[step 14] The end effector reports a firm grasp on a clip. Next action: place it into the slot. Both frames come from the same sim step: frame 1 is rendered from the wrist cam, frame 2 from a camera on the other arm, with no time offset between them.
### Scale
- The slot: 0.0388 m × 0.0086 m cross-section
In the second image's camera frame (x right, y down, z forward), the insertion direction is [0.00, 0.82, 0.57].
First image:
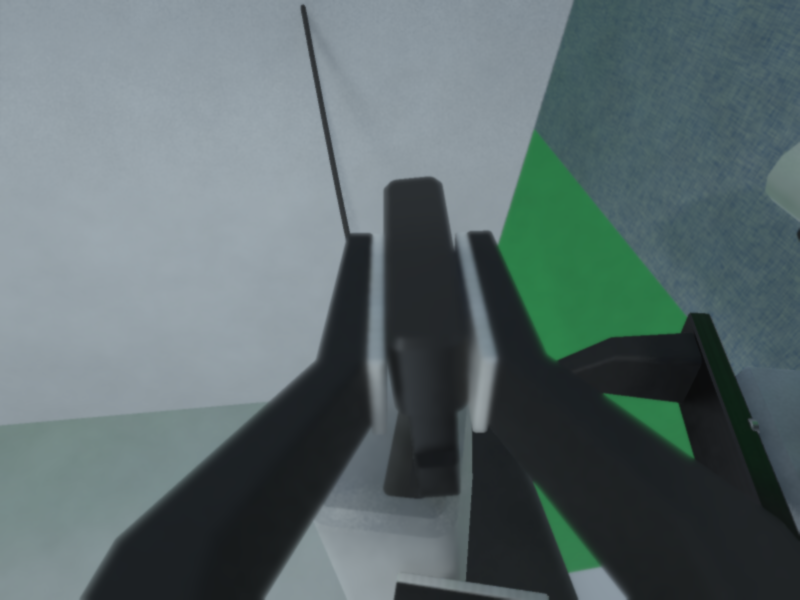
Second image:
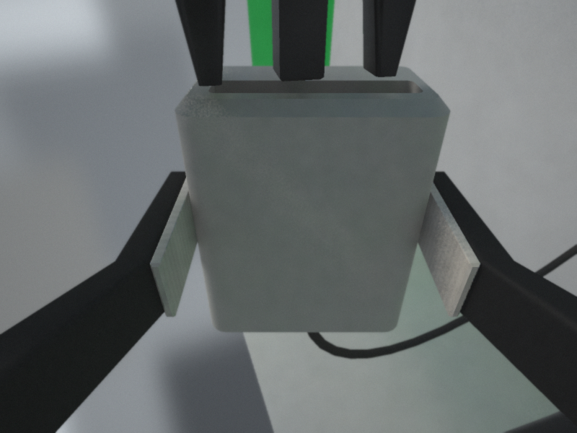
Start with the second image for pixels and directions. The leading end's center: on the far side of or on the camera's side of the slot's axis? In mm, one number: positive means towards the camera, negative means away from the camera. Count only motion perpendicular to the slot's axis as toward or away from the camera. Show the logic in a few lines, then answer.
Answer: The second image: leading end at (297, 75), slot at (314, 86)
The first image: leading end at (433, 417), slot at (418, 411)
Let g be the gap along the axis, d the offset away from the second image's camera, and s the offset to the right in the second image
s ≈ -3.2 mm
In the second image it looks 1.7 mm out along the axis: 0.96 g + 0.26 d + 0.01 s = 1.7
In the first image it looks 2.8 mm across the axis (right is positive): -0.96 d + 0.28 s = 2.8
Solving: g = 2.8 mm, d = -3.8 mm
Answer: +3.8
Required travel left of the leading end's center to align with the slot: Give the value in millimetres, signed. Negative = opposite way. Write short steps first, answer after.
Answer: Leading end at (297, 75), slot at (314, 86)
Gap along the axis ≈ 2.9 mm
Pushed straight in, it lands at (297, 92)
Its miss has a component of 17.3 px left
Scale that way ≈ 5.48 px/mm
Offset = 17.3 / 5.48 = 3.2 mm
Answer: -3.2
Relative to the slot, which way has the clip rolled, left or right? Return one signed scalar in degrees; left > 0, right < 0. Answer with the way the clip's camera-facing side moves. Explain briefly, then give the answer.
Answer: Across its leading end, its midline runs from (198, 80) to (388, 71)
Matched to the slot, that would run from (200, 75) to (394, 75)
So it's rolled about 11° right
Answer: -11
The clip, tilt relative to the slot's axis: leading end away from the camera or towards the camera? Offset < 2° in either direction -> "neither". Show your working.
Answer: Leading end at (297, 75)
10 mm back along its center line: (298, 10)
If it were straight, that would be at (298, 10)
The difference has a component of 0.0 px away from the camera
At about 0.73 px/mm, that's 0.0 / 0.73 = 0.0 mm
Its rear end leans asin(0.0 / 10) = 0° that way
Answer: neither
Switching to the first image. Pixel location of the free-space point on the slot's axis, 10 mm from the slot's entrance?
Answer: (414, 380)
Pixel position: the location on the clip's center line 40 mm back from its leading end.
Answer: (419, 257)
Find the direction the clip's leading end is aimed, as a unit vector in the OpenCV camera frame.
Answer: [0.10, 0.75, 0.65]
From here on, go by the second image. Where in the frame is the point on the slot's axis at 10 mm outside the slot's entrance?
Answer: (317, 26)
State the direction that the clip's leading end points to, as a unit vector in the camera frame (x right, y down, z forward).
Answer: [0.00, 0.82, 0.57]
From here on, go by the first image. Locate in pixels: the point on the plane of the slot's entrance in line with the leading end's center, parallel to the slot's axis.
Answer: (434, 426)
